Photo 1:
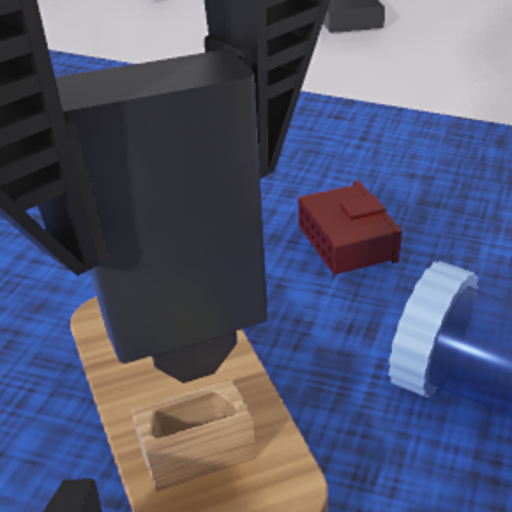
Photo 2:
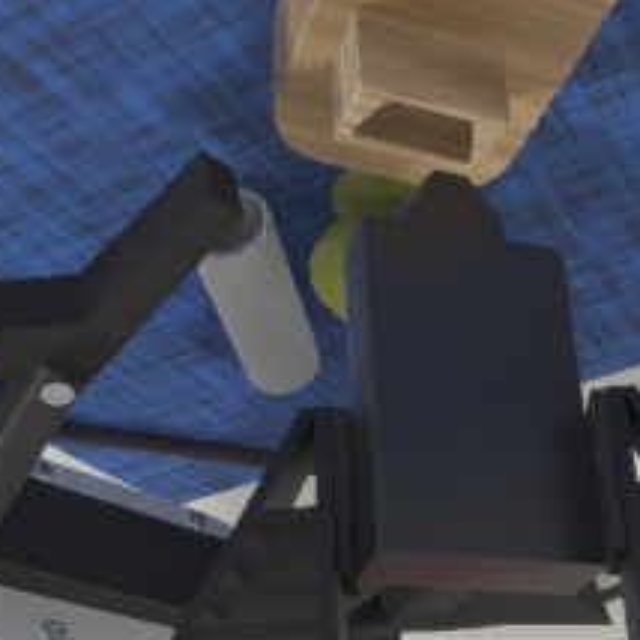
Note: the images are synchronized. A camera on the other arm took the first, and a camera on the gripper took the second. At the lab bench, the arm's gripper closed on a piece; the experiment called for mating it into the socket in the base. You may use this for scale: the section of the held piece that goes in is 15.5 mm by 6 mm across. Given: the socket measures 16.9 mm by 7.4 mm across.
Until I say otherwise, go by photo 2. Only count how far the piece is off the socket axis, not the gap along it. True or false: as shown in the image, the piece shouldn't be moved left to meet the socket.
False
